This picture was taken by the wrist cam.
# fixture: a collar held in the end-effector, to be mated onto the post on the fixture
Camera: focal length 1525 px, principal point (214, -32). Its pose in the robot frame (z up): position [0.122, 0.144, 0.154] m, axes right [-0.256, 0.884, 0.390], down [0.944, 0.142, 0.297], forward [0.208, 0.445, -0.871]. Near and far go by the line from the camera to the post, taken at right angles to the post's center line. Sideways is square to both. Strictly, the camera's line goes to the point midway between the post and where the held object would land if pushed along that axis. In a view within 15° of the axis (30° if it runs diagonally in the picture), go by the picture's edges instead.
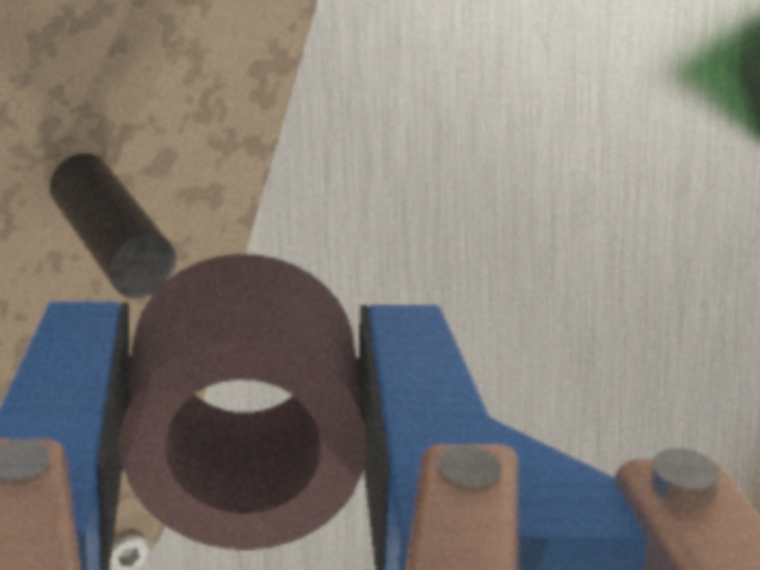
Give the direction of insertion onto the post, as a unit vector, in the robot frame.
[0.00, 0.00, -1.00]
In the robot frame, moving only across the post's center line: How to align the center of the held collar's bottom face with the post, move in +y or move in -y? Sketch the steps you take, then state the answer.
Move right ≈ -2.7 mm, along [-0.74, 0.67, 0.00]
Move away from the camera ≈ 0.1 mm, along [0.67, 0.74, 0.00]
y: -2.7 × 0.67 + 0.1 × 0.74 = -1.7 mm
Final answer: -y
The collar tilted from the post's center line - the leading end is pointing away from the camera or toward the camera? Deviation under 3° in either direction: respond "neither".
away
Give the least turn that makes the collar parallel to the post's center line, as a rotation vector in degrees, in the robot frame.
[-23, -6, 0]
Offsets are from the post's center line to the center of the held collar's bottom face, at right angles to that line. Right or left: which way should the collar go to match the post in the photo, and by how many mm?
Left, 2.7 mm
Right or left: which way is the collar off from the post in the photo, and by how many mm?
Right, 2.7 mm
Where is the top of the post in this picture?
(147, 272)
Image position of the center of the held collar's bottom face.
(243, 351)
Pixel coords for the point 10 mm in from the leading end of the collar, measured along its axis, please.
(243, 416)
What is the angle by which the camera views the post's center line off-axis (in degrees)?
36°
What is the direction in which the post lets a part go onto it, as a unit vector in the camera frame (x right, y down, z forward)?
[-0.39, -0.30, 0.87]
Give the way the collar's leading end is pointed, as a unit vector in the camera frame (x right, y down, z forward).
[0.02, -0.31, 0.95]
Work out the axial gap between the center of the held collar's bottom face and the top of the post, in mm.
18.9 mm
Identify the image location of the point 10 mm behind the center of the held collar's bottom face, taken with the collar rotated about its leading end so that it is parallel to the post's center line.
(291, 411)
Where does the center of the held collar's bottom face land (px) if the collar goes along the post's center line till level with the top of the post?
(168, 255)
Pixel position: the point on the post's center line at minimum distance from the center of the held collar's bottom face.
(220, 370)
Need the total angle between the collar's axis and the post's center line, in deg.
24°
